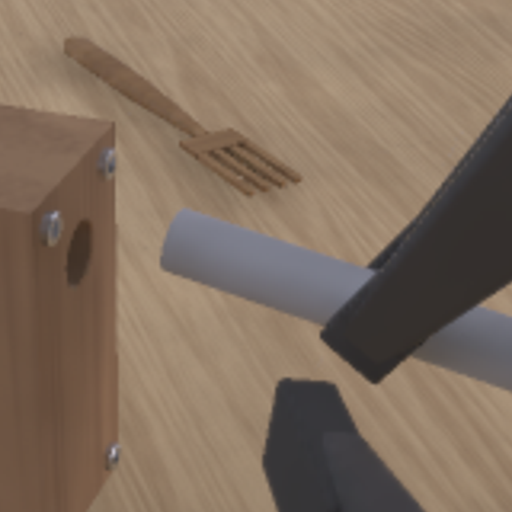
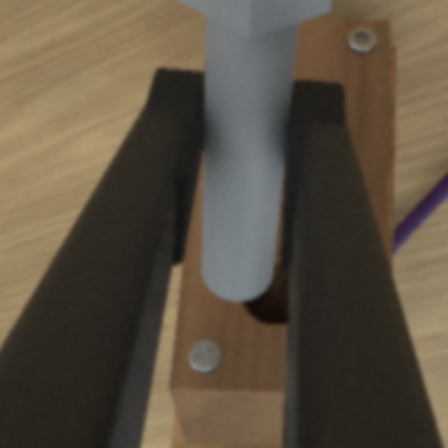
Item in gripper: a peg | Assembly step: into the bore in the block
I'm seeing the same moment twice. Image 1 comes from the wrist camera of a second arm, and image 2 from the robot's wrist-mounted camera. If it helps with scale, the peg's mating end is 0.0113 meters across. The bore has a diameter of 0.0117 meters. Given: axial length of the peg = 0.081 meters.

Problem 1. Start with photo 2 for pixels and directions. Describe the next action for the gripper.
Tilt the peg's tail end 5° left and 6° to the near side, pivoting on its tip. Move the peg 6 mm right and 2 mm to the far side. Then slide it straight in.
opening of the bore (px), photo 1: (80, 254)
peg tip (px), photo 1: (174, 239)
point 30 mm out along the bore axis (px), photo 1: (245, 285)
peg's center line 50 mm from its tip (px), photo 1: (455, 335)
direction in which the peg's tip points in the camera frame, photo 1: [-0.88, -0.35, 0.32]
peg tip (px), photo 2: (237, 269)
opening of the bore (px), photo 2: (275, 292)
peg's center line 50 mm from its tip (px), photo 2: (249, 68)
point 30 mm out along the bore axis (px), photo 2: (270, 213)
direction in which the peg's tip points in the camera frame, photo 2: [-0.11, 0.60, 0.79]
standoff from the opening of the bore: 15 mm
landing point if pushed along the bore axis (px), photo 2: (242, 306)
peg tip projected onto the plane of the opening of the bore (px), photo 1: (92, 224)
